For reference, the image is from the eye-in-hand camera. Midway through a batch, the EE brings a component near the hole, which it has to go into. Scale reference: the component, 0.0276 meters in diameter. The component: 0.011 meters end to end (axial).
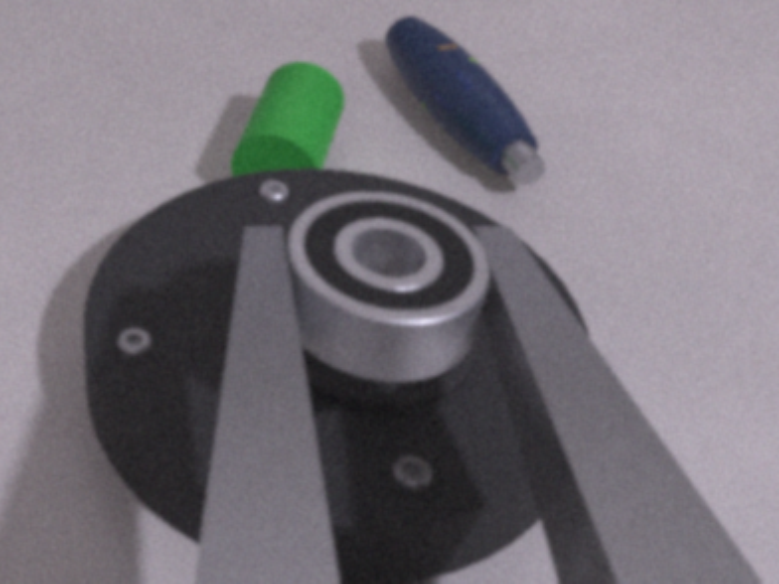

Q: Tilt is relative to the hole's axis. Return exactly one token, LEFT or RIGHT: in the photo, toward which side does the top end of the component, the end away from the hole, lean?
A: RIGHT
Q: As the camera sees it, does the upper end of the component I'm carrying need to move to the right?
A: No
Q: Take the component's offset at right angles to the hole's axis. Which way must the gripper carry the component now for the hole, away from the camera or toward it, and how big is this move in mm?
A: Away from the camera, 14.1 mm.
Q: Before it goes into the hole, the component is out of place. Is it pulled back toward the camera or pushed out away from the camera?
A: Pulled back
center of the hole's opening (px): [372, 326]
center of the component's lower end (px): [376, 309]
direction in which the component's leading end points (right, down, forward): [-0.05, 0.83, 0.55]
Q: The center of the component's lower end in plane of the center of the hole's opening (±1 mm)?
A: no
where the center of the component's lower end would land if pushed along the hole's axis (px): [365, 391]
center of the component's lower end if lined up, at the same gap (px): [383, 246]
